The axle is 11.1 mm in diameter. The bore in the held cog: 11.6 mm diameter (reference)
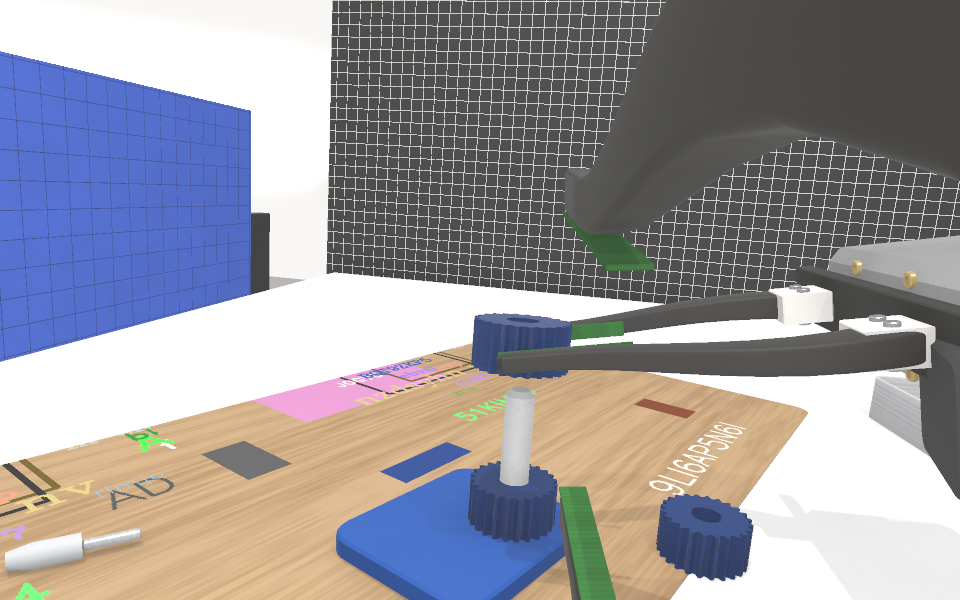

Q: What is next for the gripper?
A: Tilt the held cog's upper end 4 degrees towards the camera, pivoting on its leading end. Shift the held cog 1.2 mm right and 16.1 mm away from the camera. Then guide it straight on.
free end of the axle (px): (521, 389)
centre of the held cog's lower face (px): (519, 367)
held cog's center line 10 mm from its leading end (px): (521, 339)
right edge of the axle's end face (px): (530, 390)
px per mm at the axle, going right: 2.7
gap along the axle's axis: 12.9 mm
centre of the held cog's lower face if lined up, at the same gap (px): (523, 356)
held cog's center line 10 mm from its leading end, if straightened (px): (521, 339)
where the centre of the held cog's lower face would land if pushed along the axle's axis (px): (516, 403)
